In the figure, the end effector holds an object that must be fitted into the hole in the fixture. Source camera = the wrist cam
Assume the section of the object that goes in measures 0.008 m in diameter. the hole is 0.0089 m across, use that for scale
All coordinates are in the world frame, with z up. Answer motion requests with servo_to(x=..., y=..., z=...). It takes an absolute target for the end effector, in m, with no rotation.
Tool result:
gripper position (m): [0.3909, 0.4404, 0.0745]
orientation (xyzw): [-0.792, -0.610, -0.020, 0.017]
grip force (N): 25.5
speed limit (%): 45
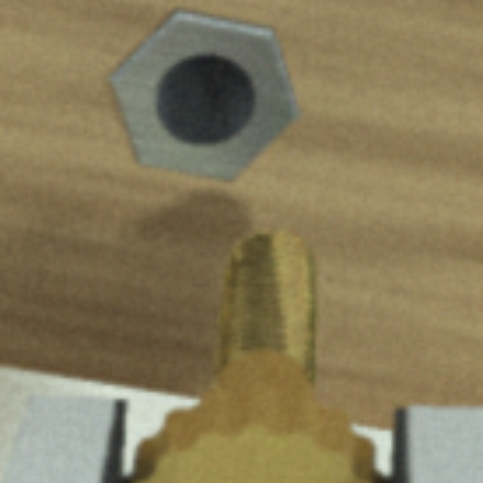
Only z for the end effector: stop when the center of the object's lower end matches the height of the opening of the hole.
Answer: servo_to(x=0.3909, y=0.4404, z=0.0626)
